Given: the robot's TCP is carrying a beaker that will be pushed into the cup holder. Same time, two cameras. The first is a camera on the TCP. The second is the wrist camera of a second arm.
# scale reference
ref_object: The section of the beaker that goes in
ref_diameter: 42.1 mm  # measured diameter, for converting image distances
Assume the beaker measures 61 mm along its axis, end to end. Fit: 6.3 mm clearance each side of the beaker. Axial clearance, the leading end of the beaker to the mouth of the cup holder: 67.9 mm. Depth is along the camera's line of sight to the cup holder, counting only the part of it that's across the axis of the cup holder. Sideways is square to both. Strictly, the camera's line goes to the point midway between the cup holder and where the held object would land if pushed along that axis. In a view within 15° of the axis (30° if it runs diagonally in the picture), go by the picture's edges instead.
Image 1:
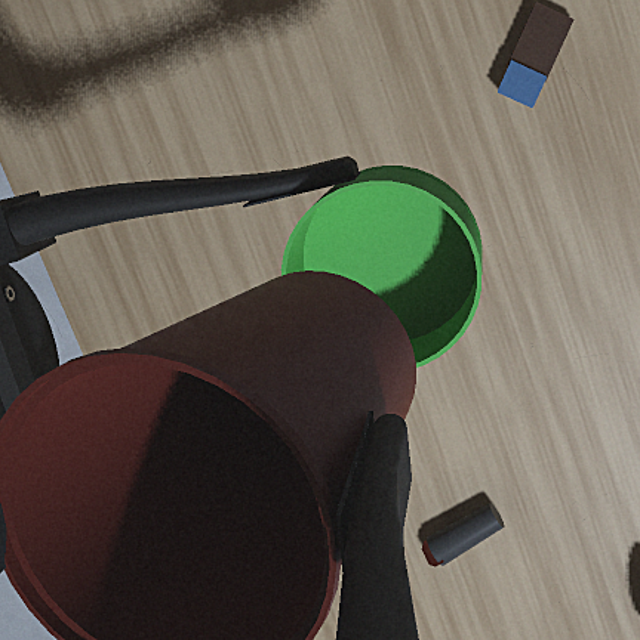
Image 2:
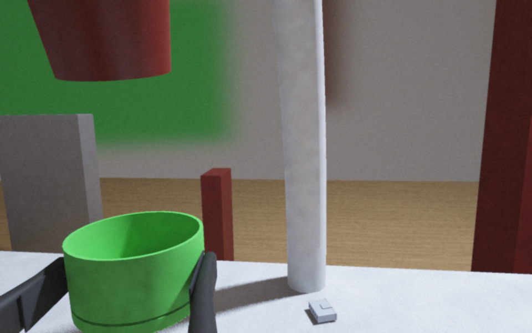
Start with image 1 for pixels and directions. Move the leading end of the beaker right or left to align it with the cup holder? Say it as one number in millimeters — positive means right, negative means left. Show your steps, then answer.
Leading end at (321, 364), cup holder at (382, 279)
Gap along the axis ≈ 67.9 mm
Pushed straight in, it lands at (364, 280)
Its miss has a component of 15.6 px left
Scale that way ≈ 3.49 px/mm
Offset = 15.6 / 3.49 = 4.5 mm
=> +4.5
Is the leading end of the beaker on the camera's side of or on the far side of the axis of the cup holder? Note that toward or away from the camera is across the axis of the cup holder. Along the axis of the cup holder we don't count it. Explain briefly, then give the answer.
Image 1: leading end at (321, 364), cup holder at (382, 279)
Image 2: leading end at (116, 73), cup holder at (137, 231)
Let g be the gap along the axis, d the offset away from image 1's camera, and s the offset to the right in image 1
s ≈ -4.5 mm
In image 1 it looks 21.6 mm out along the axis: 0.29 g + 0.96 d + 0.03 s = 21.6
In image 2 it looks 62.5 mm out along the axis: 0.94 g - 0.29 d + 0.17 s = 62.5
Solving: g = 68.0 mm, d = 2.1 mm
=> Far side
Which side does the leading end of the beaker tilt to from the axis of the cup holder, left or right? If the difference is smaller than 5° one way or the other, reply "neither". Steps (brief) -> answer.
Leading end at (321, 364)
50 mm back along its center line: (195, 491)
If it were straight, that would be at (263, 479)
The difference has a component of 57.2 px left
At about 6.42 px/mm, that's 57.2 / 6.42 = 8.9 mm
Its rear end leans asin(8.9 / 50) = 10° that way, so its leading end points right
=> Right
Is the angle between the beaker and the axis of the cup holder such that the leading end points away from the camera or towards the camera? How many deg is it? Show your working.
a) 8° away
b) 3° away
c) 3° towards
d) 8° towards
Leading end at (321, 364)
50 mm back along its center line: (195, 491)
If it were straight, that would be at (263, 479)
The difference has a component of 41.1 px away from the camera
At about 5.88 px/mm, that's 41.1 / 5.88 = 7.0 mm
Its rear end leans asin(7.0 / 50) = 8° that way, so its leading end points towards the camera
=> d
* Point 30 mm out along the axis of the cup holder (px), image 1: (368, 310)
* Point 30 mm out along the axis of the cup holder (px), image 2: (131, 165)
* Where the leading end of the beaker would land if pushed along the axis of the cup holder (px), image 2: (131, 235)
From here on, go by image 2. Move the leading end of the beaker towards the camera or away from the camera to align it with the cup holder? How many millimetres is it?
Away, 4.4 mm
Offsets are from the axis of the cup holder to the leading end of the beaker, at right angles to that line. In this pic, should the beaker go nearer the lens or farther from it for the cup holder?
Farther
